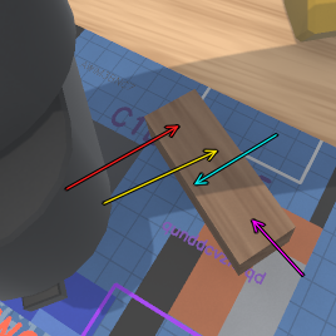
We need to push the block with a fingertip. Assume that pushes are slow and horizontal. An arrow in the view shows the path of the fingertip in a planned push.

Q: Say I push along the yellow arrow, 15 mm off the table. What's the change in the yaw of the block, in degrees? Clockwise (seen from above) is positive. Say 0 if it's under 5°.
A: 33

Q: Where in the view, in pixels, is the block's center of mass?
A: [215, 178]

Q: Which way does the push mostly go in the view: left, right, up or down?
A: right

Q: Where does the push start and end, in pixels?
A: From [103, 203] to [215, 151]
